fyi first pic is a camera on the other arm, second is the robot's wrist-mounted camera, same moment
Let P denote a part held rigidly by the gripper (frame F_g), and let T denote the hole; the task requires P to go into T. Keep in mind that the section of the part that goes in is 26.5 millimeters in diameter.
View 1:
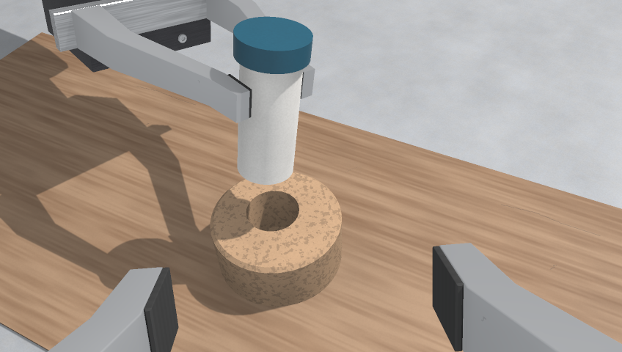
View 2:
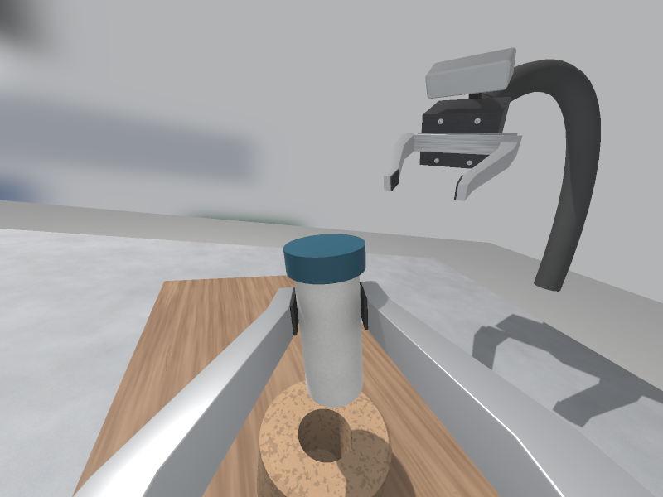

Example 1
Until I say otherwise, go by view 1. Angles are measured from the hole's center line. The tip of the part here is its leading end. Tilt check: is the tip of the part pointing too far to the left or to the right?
left
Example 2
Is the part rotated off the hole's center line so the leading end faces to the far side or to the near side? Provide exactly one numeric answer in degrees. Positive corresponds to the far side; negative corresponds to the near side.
-6
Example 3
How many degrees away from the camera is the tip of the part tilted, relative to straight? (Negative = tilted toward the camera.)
-6°
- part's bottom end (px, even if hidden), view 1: (265, 168)
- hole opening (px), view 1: (272, 210)
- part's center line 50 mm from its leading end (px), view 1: (271, 74)
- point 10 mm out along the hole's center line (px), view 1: (271, 197)
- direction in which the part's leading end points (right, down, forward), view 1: [-0.10, 0.78, 0.62]
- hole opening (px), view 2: (325, 432)
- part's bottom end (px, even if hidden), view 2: (334, 383)
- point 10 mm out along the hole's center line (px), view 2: (327, 417)
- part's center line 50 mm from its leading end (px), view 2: (327, 287)
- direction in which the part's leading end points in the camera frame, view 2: [0.06, 0.95, 0.29]
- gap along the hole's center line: 31.2 mm
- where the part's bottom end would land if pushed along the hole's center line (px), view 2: (326, 433)
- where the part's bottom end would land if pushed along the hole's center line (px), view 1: (271, 211)
